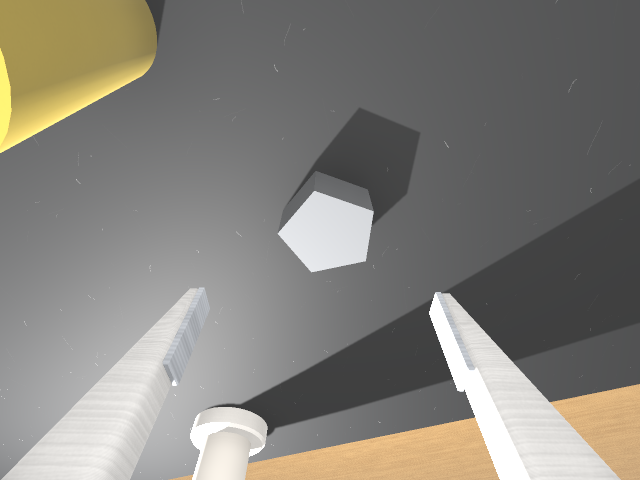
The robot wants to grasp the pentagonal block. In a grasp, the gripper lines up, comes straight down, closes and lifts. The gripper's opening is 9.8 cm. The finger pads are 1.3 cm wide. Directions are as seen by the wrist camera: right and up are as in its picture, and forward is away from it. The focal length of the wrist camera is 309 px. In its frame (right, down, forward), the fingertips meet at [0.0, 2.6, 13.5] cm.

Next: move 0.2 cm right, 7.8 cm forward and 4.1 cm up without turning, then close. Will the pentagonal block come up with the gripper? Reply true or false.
true

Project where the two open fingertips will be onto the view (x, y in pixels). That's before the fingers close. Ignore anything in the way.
[251, 217] and [393, 220]

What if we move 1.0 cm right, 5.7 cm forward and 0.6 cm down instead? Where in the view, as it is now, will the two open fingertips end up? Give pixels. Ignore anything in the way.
[256, 290] and [414, 293]

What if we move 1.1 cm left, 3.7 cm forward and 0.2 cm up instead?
[212, 281] and [388, 284]

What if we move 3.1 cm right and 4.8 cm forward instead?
[289, 282] and [454, 285]

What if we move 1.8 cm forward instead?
[220, 291] and [418, 295]
